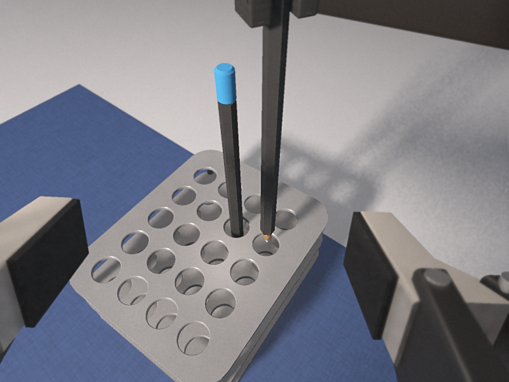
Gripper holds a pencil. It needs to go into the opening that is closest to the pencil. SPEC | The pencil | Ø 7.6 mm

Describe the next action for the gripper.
It's lined up and straight, so push it straight in.

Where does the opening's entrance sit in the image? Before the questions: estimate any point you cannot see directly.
[266, 243]

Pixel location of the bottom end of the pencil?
[267, 241]

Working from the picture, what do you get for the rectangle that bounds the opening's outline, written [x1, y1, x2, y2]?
[252, 232, 279, 255]

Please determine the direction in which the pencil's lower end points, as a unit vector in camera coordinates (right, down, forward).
[0.01, 0.64, 0.77]

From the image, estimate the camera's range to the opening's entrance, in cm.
19.7 cm

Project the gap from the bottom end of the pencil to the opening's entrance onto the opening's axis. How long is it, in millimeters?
4.7 mm

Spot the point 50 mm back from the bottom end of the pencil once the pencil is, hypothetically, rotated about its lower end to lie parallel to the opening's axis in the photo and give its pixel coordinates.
[269, 181]

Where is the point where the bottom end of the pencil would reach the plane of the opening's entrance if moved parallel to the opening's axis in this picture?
[266, 245]
